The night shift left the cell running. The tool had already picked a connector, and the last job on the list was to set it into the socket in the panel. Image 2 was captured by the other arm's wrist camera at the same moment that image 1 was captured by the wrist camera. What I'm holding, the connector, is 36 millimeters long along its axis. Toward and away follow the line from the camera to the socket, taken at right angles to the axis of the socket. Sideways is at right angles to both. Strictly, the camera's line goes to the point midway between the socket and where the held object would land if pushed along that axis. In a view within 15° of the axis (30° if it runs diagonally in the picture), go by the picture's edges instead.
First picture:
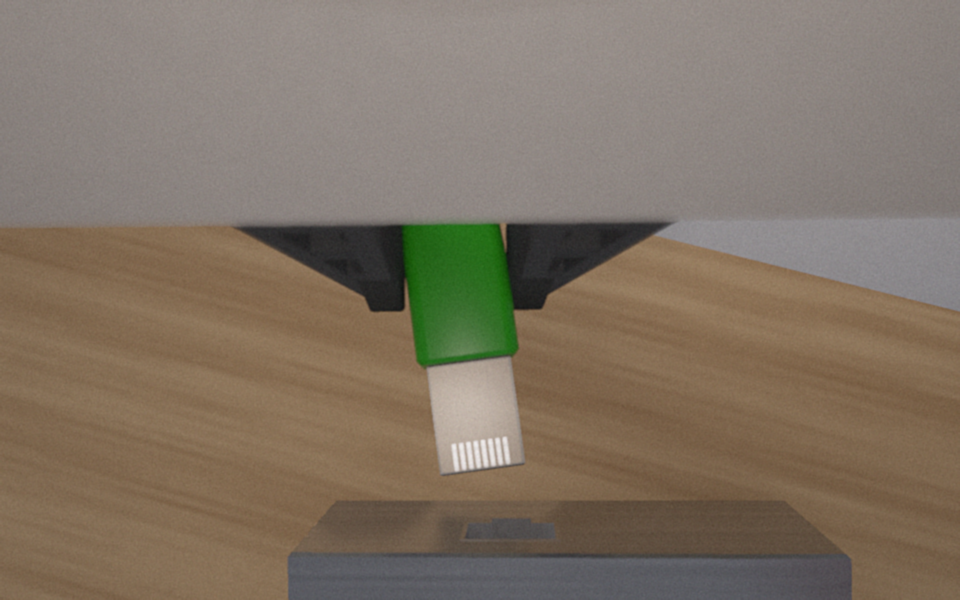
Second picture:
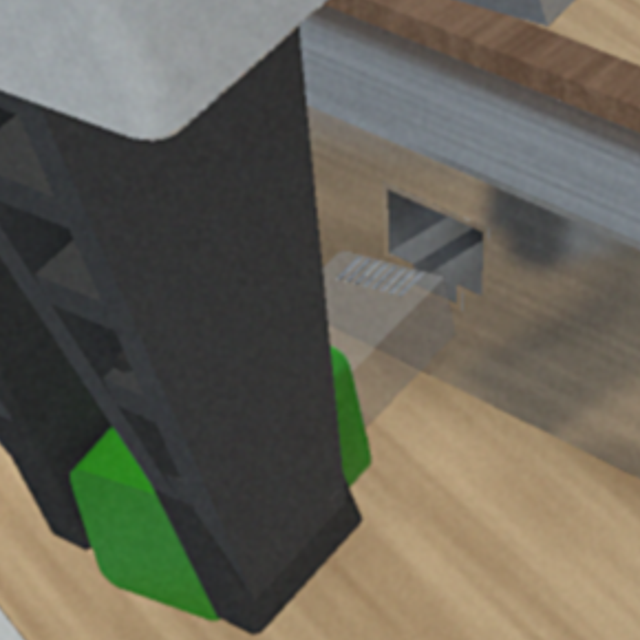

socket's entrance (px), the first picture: (510, 531)
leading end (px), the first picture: (482, 468)
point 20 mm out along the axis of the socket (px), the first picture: (508, 388)
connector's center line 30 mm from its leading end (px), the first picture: (454, 258)
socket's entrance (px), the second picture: (435, 242)
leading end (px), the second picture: (400, 290)
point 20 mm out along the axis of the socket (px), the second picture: (284, 332)
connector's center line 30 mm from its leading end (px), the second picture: (191, 500)
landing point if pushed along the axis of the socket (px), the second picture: (464, 251)
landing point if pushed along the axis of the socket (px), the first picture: (483, 532)
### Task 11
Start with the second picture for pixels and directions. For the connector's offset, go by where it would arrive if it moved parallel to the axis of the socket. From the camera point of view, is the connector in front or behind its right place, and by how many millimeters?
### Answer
In front, 3.1 mm
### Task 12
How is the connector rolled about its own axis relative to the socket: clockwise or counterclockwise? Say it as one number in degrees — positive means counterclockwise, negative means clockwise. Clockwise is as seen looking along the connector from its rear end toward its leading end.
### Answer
5
